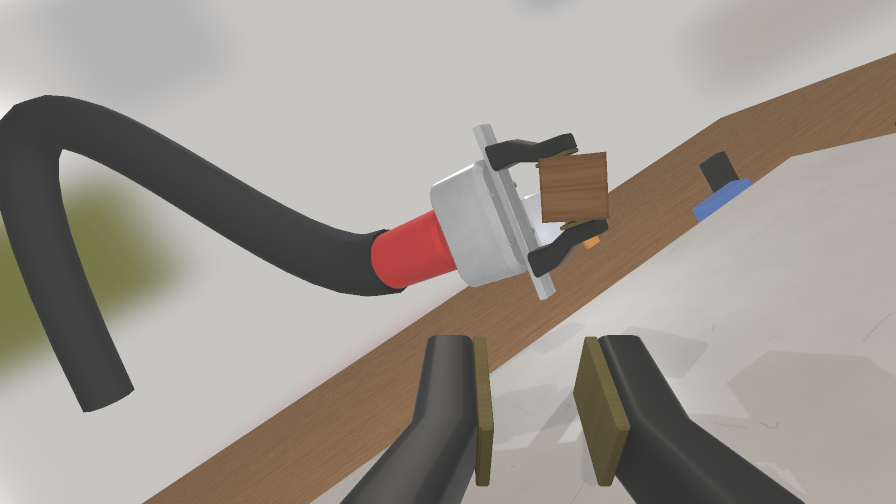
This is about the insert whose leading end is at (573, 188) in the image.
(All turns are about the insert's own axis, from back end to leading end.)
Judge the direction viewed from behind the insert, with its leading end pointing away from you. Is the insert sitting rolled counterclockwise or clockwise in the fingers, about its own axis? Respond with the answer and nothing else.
counterclockwise

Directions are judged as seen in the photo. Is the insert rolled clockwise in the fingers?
yes

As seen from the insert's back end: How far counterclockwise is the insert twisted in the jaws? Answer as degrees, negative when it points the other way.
18
